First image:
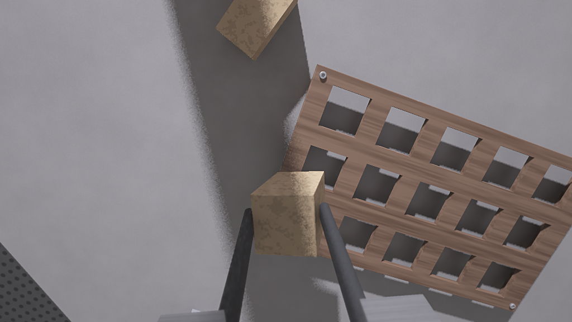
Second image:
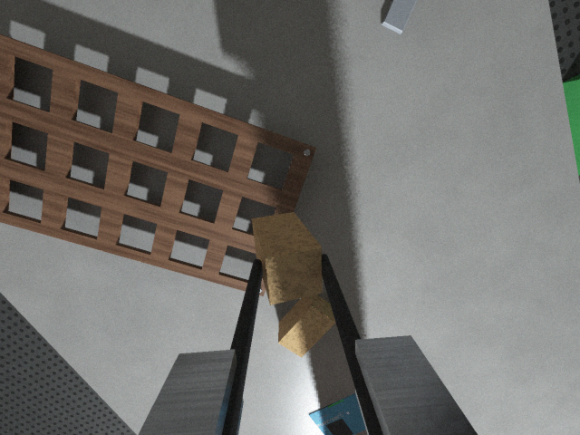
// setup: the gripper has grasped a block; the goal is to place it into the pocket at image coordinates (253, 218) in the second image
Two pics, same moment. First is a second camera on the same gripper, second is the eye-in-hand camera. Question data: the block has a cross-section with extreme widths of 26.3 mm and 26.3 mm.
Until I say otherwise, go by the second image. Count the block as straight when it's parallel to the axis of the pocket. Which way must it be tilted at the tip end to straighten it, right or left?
right
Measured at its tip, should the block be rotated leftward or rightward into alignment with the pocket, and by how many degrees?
Rightward, 15.1°
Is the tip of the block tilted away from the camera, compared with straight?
No
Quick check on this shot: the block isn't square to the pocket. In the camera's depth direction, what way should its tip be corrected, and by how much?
Away from the camera, 2.0°
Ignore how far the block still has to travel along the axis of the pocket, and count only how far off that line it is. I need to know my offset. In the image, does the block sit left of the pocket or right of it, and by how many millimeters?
Right of it, 16.9 mm
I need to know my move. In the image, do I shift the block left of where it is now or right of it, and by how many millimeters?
Left of it, 16.9 mm
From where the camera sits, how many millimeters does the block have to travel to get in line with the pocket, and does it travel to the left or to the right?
16.9 mm, to the left
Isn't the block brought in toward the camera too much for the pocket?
Yes
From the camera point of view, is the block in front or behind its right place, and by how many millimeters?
In front, 6.4 mm
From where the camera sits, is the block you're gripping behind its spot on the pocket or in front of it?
In front
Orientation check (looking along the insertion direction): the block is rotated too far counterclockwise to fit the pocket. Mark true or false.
True
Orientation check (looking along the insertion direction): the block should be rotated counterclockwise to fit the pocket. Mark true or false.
False
